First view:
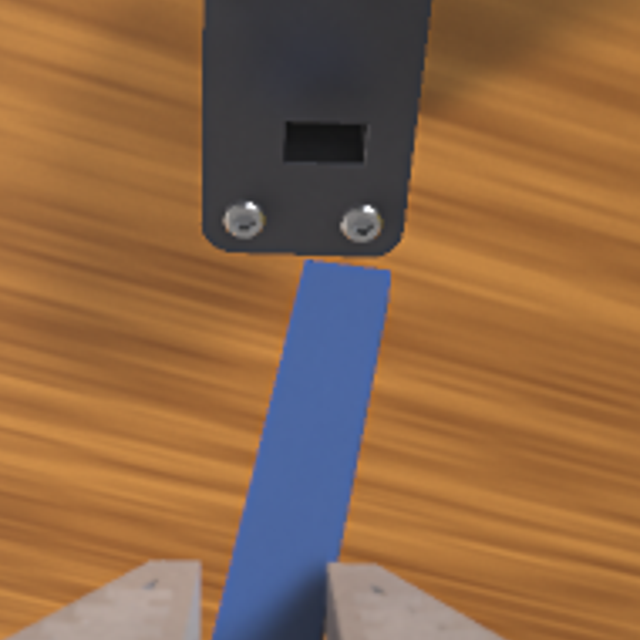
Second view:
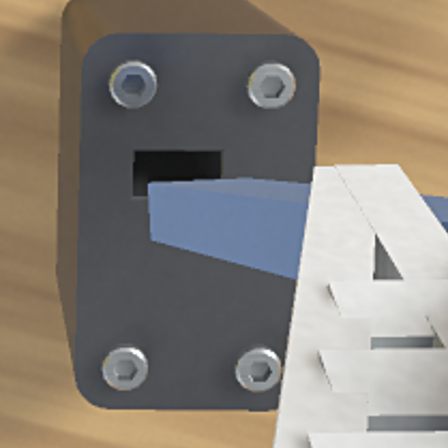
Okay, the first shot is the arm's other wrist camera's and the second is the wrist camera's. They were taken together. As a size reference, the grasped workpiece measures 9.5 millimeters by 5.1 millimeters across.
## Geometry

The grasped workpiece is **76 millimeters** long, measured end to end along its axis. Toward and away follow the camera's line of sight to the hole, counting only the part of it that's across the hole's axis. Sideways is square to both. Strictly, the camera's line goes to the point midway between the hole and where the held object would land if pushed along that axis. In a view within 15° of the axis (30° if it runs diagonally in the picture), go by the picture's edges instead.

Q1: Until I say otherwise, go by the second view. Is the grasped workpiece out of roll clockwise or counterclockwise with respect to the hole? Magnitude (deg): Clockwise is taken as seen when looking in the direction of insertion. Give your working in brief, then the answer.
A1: Across its tip, its midline runs from (195, 187) to (198, 229)
Matched to the hole, that would run from (196, 187) to (198, 229)
So it's rolled about 2° counterclockwise
=> counterclockwise, 2°
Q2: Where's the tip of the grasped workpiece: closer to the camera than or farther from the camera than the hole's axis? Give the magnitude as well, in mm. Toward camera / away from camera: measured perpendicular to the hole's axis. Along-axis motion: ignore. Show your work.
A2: The second view: tip at (197, 208), hole at (177, 174)
The first view: tip at (348, 276), hole at (325, 144)
Let g be the gap along the axis, d the offset away from the second view's camera, and s the offset to the right in the second view
s ≈ 0.1 mm
In the second view it looks 3.5 mm out along the axis: 0.33 g + 0.94 d = 3.5
In the first view it looks 14.4 mm out along the axis: 0.46 g - 0.82 d + 0.35 s = 14.4
Solving: g = 23.3 mm, d = -4.5 mm
=> closer, 4.5 mm
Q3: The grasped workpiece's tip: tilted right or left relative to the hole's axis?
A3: left
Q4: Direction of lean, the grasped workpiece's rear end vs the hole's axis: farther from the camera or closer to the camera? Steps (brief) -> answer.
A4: Tip at (197, 208)
20 mm back along its center line: (292, 224)
If it were straight, that would be at (246, 295)
The difference has a component of 35.1 px closer to the camera
At about 12.71 px/mm, that's 35.1 / 12.71 = 2.8 mm
Its rear end leans asin(2.8 / 20) = 8° that way, so its tip points farther from the camera
=> closer
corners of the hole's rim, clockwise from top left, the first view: (286, 122), (367, 125), (363, 165), (284, 162)
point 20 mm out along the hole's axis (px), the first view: (329, 229)
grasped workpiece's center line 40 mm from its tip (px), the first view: (279, 589)
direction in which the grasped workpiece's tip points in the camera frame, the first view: [0.21, -0.81, 0.55]
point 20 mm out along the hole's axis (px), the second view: (213, 238)
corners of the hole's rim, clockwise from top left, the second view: (134, 151), (222, 151), (220, 198), (132, 197)
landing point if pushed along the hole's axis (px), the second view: (158, 139)
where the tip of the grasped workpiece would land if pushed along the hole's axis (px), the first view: (341, 174)
